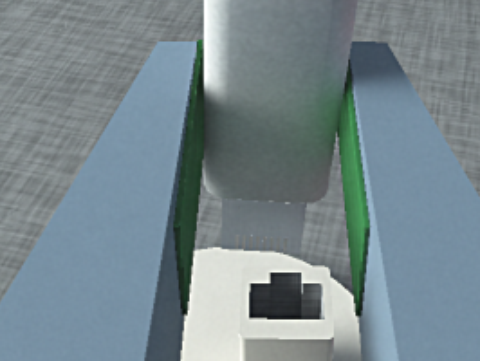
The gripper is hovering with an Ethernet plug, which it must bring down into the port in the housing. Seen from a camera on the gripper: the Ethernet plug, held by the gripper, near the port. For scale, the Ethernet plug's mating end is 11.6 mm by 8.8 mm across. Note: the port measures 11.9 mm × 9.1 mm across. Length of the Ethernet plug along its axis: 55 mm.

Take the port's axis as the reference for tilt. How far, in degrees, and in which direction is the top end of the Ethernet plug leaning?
3° to the right

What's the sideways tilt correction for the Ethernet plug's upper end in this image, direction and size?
Left, 3°

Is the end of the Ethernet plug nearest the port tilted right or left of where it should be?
left

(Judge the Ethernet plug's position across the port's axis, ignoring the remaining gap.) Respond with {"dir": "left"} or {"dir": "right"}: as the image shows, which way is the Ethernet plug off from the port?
{"dir": "left"}

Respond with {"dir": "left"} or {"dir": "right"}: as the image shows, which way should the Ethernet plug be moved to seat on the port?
{"dir": "right"}

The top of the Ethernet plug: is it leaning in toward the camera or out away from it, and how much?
In toward the camera, 7 degrees
